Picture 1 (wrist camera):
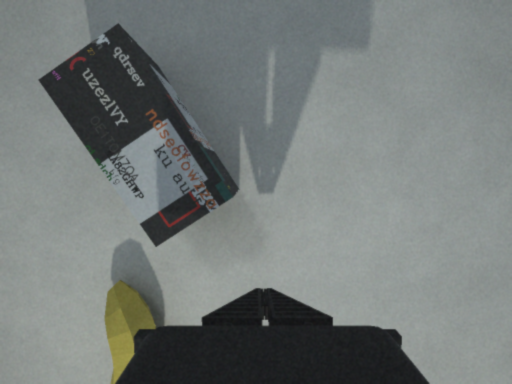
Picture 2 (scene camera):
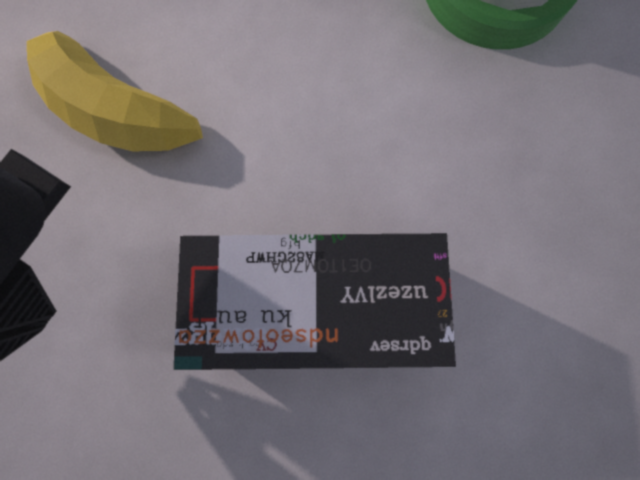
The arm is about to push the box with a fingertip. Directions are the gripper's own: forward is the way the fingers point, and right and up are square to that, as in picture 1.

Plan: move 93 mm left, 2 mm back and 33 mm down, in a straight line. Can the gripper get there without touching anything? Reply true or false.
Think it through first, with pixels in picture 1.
Path of the gripper's tip: [263, 294] to [121, 345]
Height above the table: 36 mm to 37 mm
Nothing is in the way.
Answer: true
